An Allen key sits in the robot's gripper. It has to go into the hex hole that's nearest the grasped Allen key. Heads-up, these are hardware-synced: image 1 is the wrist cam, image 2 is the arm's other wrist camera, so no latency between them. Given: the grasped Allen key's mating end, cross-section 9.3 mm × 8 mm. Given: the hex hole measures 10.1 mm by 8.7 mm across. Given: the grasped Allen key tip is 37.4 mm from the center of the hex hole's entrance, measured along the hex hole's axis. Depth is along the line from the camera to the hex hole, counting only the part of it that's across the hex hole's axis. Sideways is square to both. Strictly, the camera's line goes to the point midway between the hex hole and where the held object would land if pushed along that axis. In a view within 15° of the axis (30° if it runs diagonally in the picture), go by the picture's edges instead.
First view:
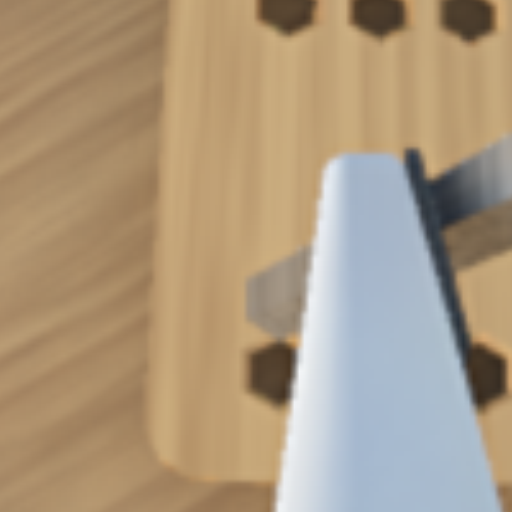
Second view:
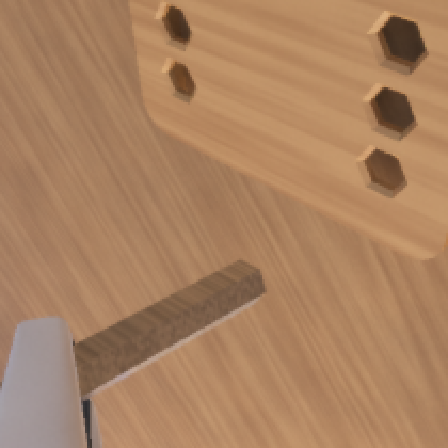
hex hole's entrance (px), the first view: (281, 370)
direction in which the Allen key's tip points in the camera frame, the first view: [-0.30, 0.37, 0.88]
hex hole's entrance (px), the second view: (381, 172)
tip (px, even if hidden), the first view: (277, 301)
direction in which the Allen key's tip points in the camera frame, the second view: [0.74, -0.37, 0.56]
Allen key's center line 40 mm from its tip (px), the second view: (95, 364)
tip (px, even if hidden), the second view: (248, 281)
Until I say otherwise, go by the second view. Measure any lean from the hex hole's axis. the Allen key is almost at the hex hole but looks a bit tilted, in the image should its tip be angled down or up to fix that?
its tip should be angled up.
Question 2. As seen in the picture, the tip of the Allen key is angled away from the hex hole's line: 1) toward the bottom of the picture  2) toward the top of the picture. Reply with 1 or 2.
1
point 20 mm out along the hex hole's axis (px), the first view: (290, 346)
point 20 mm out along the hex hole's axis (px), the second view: (317, 225)
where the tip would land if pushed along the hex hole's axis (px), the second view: (371, 179)
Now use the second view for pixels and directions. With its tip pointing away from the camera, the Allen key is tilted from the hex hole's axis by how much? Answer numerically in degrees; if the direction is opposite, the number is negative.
16
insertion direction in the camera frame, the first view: [0.00, 0.43, 0.90]
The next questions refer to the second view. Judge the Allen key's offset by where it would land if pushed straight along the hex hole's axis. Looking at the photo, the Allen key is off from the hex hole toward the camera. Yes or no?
No
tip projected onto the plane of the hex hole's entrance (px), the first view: (262, 355)
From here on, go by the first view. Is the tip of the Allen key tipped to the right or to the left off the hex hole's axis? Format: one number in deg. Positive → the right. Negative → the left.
-18
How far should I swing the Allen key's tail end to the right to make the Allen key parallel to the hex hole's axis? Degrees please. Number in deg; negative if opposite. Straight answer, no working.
-18
